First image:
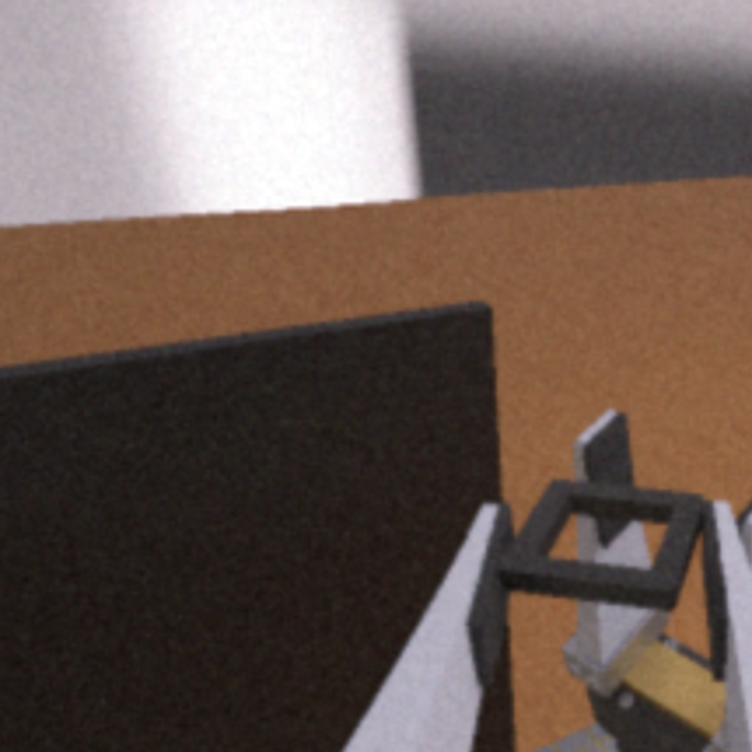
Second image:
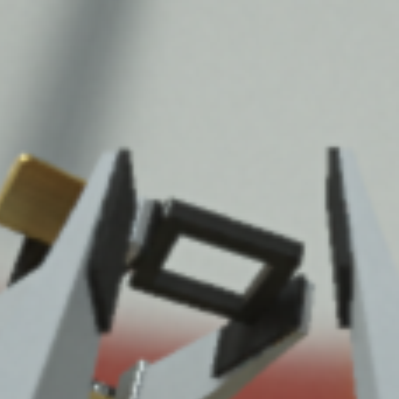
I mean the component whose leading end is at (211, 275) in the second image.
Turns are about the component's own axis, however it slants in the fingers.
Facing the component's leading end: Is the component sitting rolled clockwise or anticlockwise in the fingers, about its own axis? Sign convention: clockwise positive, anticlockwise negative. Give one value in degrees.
-13.1
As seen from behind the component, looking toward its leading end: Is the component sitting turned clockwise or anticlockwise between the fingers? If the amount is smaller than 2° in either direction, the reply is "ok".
Clockwise
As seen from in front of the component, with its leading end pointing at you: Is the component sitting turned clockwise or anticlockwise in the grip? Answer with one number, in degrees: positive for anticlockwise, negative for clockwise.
13.1
